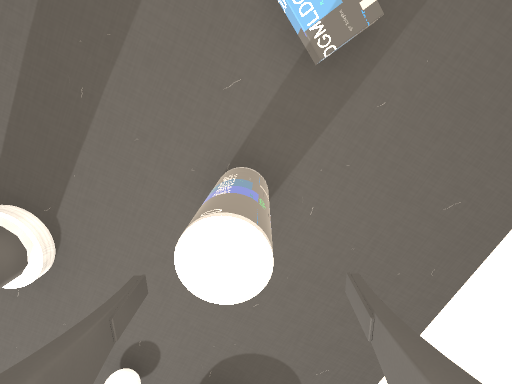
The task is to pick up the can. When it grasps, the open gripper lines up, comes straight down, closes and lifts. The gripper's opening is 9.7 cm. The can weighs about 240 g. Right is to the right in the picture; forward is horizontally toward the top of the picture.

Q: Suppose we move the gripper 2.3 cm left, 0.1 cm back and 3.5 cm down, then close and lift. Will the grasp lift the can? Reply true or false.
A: true

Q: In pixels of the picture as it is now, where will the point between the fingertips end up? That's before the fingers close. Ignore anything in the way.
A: (212, 249)

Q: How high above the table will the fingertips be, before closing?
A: 11.1 cm

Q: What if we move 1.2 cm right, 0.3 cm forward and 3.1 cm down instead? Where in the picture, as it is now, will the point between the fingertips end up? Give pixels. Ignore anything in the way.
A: (268, 248)

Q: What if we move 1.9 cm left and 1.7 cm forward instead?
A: (205, 250)

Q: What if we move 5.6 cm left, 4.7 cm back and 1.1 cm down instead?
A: (150, 340)

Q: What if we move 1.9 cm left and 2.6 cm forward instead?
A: (204, 233)

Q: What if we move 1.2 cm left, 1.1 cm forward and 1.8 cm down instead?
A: (225, 244)

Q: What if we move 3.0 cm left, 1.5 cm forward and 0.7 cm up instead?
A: (176, 263)

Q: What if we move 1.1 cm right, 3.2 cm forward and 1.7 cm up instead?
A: (268, 239)
